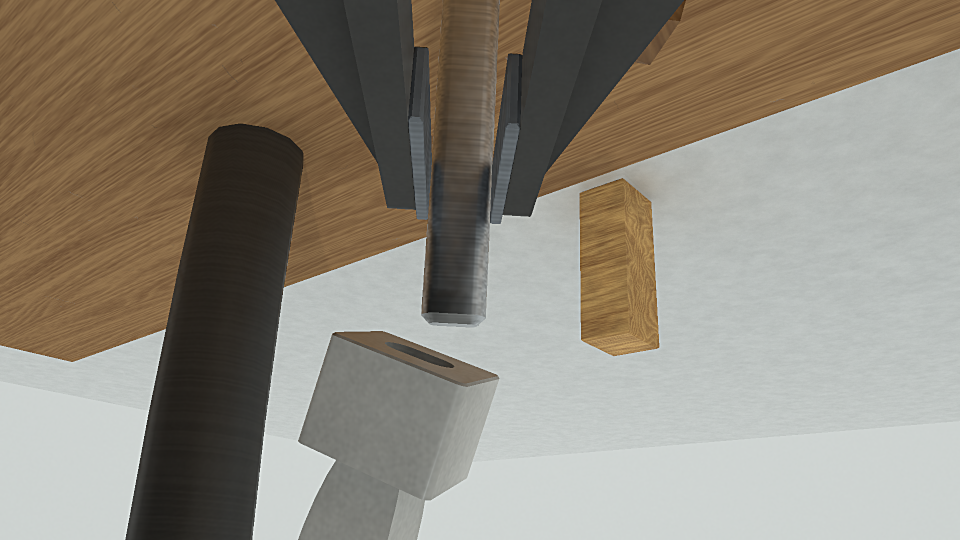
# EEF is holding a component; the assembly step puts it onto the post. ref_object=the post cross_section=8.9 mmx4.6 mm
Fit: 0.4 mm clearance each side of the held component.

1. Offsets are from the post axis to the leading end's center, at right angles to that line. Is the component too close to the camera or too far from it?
Too close
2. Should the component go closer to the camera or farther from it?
Farther
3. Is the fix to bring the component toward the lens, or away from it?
Away from the lens, 5.7 mm.
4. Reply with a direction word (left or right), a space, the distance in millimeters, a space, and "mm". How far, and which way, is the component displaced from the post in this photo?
left 4.2 mm
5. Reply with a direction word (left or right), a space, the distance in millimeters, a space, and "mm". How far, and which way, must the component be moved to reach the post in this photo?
right 4.2 mm
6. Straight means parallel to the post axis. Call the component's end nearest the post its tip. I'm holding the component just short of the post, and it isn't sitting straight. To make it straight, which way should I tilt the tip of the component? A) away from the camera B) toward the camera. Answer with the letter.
A
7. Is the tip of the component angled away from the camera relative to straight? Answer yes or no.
no
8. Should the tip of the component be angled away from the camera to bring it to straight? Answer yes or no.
yes
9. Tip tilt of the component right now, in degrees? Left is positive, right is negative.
-14°
